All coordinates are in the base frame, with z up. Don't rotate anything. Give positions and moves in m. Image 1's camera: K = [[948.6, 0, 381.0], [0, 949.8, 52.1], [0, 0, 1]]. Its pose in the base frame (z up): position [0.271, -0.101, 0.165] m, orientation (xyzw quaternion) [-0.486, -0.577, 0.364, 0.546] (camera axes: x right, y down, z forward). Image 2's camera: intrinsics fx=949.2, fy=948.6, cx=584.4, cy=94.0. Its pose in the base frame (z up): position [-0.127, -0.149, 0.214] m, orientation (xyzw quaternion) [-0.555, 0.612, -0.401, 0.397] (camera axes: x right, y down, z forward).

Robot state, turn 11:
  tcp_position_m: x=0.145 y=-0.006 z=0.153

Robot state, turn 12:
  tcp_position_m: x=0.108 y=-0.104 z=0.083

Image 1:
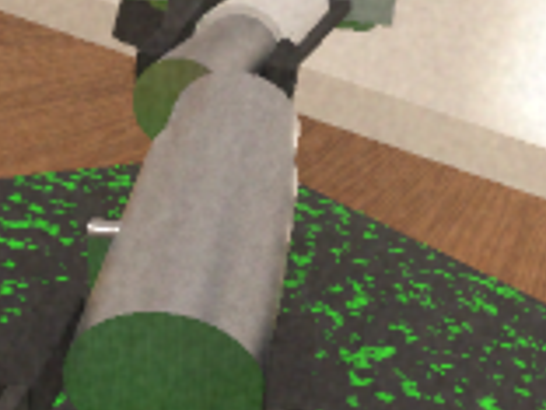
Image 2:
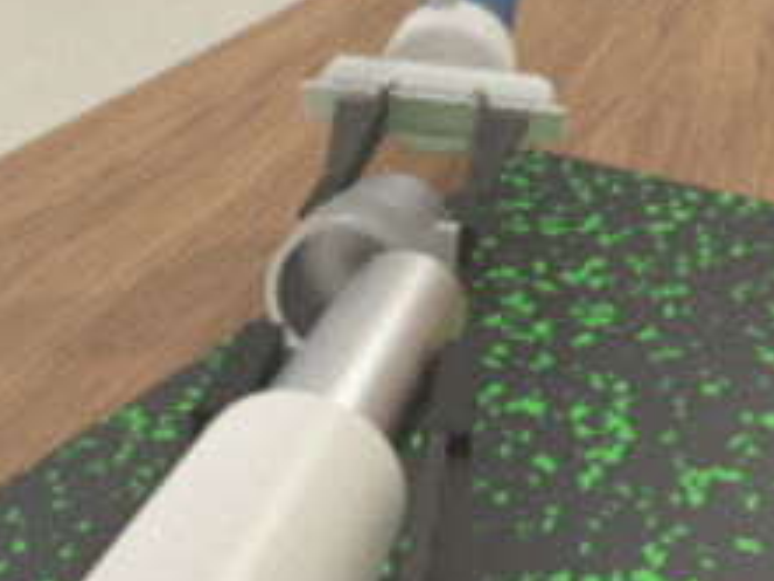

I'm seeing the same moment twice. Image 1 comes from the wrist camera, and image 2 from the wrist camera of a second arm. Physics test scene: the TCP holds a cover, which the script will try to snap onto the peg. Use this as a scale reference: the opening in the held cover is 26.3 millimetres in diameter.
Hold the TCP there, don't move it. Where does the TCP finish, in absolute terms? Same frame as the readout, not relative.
x=0.108 y=-0.104 z=0.083
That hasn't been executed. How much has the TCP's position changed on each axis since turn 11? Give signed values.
x=-0.037 y=-0.098 z=-0.070
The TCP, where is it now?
x=0.108 y=-0.104 z=0.083
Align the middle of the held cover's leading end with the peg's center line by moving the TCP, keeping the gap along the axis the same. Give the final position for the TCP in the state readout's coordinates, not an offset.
x=0.105 y=-0.119 z=0.082
